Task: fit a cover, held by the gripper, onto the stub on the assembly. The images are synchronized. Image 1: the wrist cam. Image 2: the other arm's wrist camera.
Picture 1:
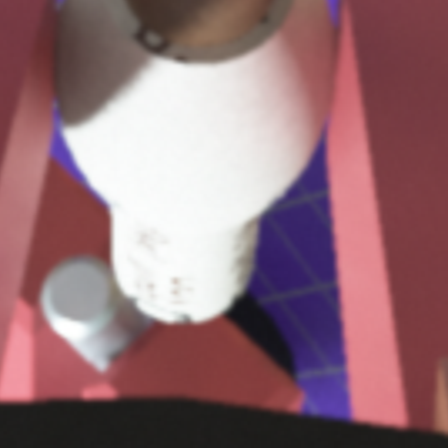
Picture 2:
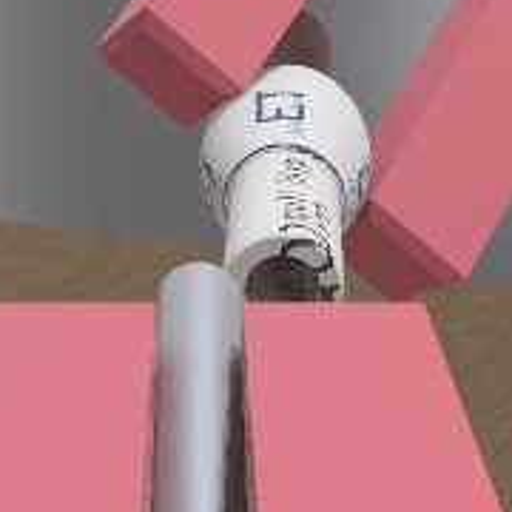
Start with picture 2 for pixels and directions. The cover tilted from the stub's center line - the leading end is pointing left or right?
left

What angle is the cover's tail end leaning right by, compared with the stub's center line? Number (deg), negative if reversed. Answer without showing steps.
2

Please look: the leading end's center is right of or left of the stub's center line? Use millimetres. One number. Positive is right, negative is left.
7.1

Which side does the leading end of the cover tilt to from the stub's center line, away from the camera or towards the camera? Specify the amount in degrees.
towards, 11°

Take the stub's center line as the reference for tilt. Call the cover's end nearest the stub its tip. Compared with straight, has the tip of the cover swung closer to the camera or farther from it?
closer

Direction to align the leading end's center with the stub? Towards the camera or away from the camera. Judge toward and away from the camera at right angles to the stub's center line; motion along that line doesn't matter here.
towards

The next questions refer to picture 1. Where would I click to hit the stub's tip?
(79, 293)

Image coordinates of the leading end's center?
(183, 253)

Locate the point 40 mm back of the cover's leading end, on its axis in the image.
(195, 45)

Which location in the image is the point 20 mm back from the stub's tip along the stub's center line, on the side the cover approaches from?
(27, 238)

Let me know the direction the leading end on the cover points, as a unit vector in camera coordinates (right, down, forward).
[-0.03, 0.56, 0.83]

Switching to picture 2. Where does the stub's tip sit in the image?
(199, 291)

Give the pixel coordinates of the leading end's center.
(282, 291)

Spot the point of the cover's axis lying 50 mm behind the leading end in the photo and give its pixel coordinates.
(286, 120)

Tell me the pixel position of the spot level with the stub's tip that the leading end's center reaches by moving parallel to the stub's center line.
(287, 367)

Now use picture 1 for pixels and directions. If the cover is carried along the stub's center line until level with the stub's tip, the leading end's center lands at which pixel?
(204, 283)
